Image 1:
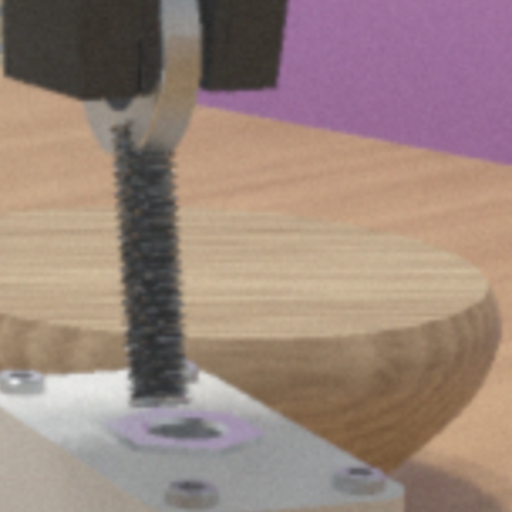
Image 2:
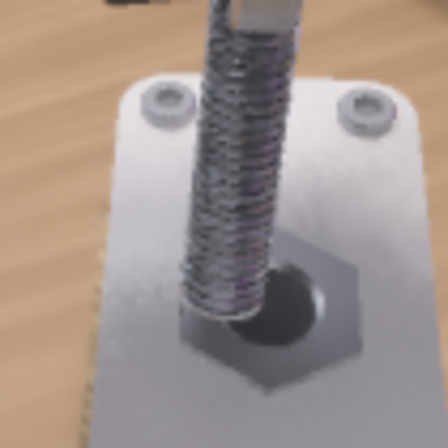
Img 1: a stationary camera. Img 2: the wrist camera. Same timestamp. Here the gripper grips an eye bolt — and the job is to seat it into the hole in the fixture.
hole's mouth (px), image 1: x=184, y=428
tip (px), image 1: x=159, y=404
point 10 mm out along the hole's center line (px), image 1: x=188, y=347
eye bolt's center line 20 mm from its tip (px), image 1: x=148, y=237
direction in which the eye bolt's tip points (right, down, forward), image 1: [0.06, 1.00, 0.02]
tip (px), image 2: x=222, y=297
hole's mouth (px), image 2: x=269, y=302
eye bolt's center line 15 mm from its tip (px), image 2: x=237, y=163
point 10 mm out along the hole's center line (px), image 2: x=277, y=242
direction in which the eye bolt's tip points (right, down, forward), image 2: [0.01, 0.87, 0.49]
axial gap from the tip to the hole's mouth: 4 mm
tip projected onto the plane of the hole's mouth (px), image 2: x=220, y=319
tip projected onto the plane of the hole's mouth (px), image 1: x=157, y=436
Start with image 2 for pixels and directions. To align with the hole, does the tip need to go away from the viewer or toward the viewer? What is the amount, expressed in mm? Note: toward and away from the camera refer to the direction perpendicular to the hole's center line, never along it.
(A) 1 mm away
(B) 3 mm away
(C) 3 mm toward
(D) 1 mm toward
B
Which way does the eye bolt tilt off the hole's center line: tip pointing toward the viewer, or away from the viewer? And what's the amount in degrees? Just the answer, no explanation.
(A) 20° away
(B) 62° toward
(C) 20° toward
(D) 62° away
C
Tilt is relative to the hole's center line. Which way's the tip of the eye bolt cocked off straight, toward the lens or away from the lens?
Toward
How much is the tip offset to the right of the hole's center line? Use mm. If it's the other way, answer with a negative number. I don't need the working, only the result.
-4
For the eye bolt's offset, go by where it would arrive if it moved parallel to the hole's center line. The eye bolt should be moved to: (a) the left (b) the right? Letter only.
b
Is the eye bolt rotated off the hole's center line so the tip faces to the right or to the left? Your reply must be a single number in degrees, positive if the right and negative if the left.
-1
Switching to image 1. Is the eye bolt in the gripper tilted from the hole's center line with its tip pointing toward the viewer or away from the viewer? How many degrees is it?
toward, 19°
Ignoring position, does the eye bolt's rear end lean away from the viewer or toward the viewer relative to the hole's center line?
away
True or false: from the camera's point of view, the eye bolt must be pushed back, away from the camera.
True
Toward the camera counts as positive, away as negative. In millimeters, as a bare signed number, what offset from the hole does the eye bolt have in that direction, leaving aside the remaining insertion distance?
4
